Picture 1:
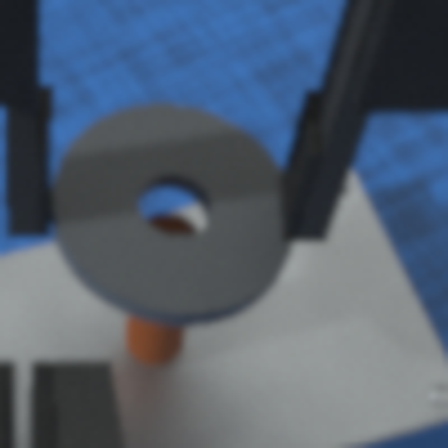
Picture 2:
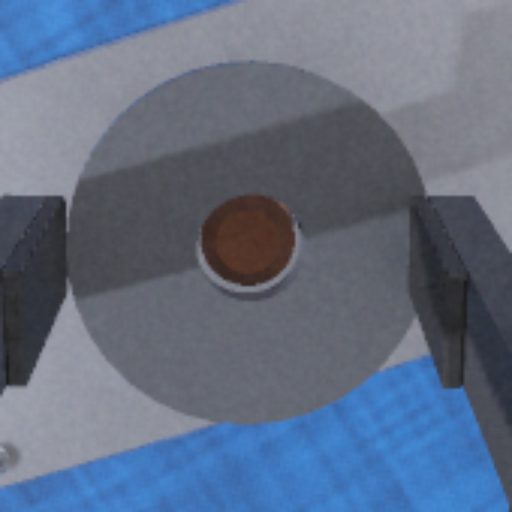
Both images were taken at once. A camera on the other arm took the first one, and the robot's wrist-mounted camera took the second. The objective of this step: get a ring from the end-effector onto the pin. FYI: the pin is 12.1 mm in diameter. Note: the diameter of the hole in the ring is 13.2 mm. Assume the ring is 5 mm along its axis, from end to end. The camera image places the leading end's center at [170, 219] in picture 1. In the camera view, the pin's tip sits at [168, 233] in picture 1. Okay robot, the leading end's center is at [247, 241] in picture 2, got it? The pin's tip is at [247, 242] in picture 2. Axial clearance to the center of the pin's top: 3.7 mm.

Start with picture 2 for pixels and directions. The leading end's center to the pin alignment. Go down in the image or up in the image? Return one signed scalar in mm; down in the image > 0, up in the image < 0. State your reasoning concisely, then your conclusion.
Leading end at [247, 241], pin at [247, 242]
Gap along the axis ≈ 3.7 mm
Pushed straight on, it lands at [247, 236]
Its miss has a component of 5.8 px up in the image
Scale that way ≈ 7.79 px/mm
Offset = 5.8 / 7.79 = 0.7 mm
=> 0.7

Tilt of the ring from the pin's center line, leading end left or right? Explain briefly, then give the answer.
Leading end at [247, 241]
10 mm back along its center line: [256, 256]
If it were straight, that would be at [247, 254]
The difference has a component of 9.6 px right
At about 8.57 px/mm, that's 9.6 / 8.57 = 1.1 mm
Its tail end leans asin(1.1 / 10) = 6° that way, so its leading end points left
=> left
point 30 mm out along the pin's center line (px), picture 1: [182, 138]
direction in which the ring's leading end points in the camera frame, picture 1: [-0.12, 0.52, 0.85]
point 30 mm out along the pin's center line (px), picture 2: [246, 287]
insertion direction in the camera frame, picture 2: [0.00, -0.05, 1.00]
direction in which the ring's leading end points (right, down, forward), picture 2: [-0.11, -0.07, 0.99]
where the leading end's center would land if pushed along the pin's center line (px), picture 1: [168, 230]

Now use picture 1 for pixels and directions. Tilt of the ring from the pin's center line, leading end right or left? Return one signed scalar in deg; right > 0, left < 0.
-7

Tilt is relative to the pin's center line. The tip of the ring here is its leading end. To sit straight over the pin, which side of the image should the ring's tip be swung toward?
Right
